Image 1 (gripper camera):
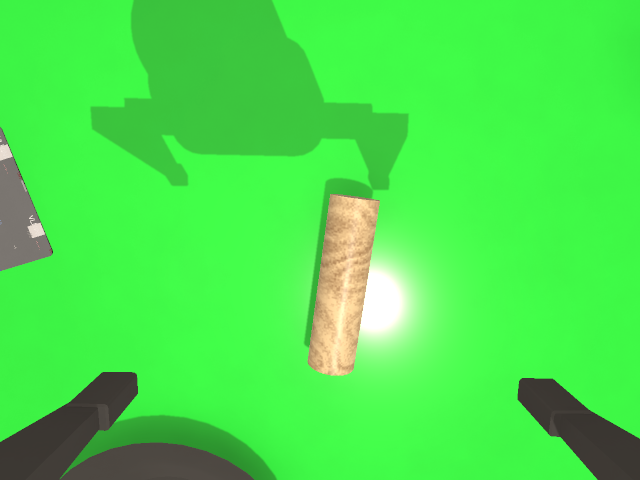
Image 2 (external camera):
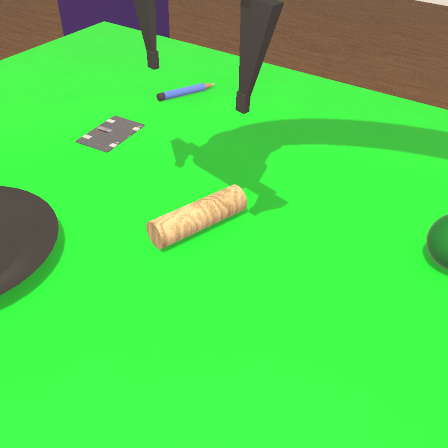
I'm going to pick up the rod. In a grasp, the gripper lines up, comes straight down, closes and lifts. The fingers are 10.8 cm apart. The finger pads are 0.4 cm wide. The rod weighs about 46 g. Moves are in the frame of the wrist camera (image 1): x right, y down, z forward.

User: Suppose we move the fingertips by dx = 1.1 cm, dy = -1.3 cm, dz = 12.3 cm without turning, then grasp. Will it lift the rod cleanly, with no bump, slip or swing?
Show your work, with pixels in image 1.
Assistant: Open fingertips: (251, 286) and (432, 290)
Their height above the table: 2.7 cm
Way in: clear.
The fingers overlap it by 0.3 cm from their tips.
They meet a corner or a slope.
That's too steep for friction to hold.
Answer: No

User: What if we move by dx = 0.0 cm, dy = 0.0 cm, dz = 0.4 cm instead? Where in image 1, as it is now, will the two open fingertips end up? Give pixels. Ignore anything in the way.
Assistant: (144, 378) and (510, 383)

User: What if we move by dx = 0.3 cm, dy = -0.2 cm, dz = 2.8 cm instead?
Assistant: (183, 349) and (486, 354)

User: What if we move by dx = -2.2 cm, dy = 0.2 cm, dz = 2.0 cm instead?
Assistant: (101, 368) and (423, 373)

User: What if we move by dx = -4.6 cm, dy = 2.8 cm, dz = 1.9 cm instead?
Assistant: (27, 446) and (352, 450)

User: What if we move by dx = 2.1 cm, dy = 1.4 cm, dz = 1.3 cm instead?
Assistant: (224, 411) and (562, 415)

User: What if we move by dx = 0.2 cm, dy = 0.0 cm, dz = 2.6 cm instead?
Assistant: (177, 356) and (485, 361)

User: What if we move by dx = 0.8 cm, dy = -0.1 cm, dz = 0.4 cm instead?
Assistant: (172, 373) and (538, 379)
